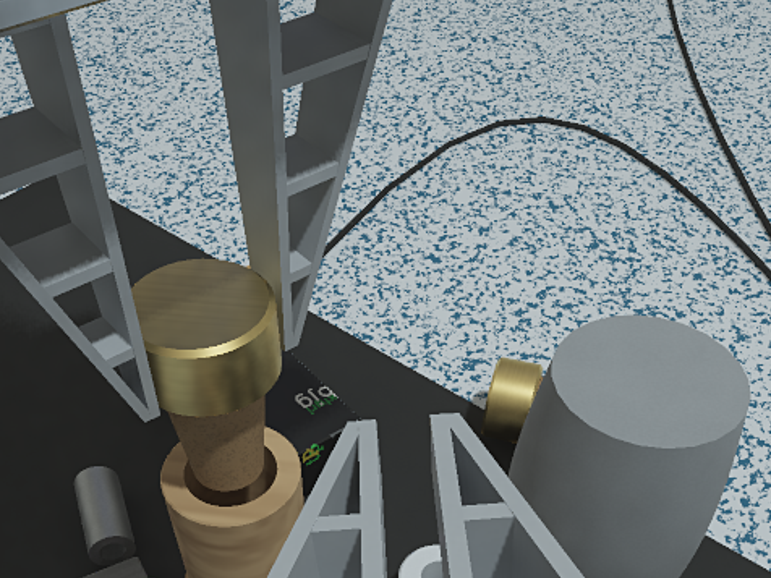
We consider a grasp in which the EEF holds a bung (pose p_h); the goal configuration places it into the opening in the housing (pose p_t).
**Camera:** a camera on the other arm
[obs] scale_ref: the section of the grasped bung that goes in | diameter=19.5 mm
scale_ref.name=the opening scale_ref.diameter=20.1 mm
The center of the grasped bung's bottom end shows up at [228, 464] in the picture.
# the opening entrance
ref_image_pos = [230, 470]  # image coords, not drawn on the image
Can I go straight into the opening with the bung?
Yes. It's lined up and straight, so push it straight in.
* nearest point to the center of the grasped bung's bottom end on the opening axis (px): [229, 464]
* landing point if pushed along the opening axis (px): [229, 471]
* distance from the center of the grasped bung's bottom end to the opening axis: 0 mm
